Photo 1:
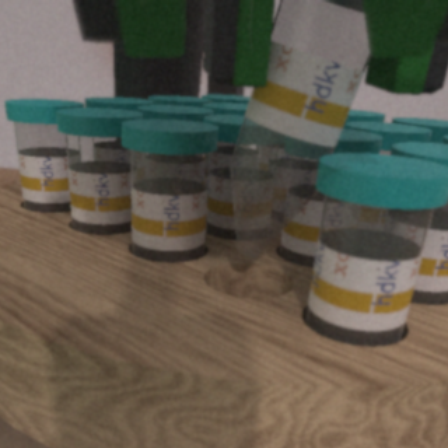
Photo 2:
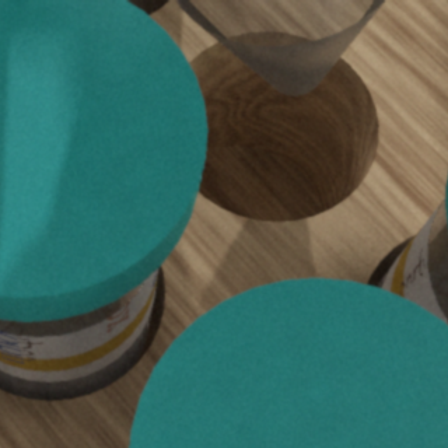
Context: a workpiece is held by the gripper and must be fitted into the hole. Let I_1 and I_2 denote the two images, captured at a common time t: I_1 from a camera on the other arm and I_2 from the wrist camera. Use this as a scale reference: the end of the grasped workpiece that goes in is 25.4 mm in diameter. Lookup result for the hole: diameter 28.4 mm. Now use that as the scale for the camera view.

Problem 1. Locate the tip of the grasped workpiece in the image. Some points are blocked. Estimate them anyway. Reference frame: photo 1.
(247, 252)
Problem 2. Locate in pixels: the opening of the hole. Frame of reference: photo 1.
(248, 279)
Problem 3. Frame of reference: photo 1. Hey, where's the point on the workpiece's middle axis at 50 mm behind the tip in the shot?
(309, 74)
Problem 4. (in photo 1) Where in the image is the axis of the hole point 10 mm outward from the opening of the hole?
(251, 249)
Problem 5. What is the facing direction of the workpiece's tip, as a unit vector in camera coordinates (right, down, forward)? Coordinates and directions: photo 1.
[-0.28, 0.83, 0.49]
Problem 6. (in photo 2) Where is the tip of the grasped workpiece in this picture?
(296, 73)
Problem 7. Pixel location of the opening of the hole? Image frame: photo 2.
(272, 123)
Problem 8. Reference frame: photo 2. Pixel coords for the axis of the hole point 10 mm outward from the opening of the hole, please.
(285, 82)
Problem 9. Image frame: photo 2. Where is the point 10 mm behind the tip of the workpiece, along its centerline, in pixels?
(292, 22)
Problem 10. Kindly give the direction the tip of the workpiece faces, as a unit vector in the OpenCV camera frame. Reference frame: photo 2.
[0.23, 0.34, 0.91]
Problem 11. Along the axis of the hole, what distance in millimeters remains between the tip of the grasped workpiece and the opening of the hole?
10 mm
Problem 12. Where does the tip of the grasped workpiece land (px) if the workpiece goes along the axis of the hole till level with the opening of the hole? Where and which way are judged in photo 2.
(282, 113)
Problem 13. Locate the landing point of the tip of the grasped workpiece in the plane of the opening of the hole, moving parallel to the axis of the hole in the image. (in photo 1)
(245, 281)
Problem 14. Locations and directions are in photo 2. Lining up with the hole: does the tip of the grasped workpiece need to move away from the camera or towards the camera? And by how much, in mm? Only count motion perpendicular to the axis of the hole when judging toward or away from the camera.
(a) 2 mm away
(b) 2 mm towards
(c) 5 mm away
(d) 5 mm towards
b
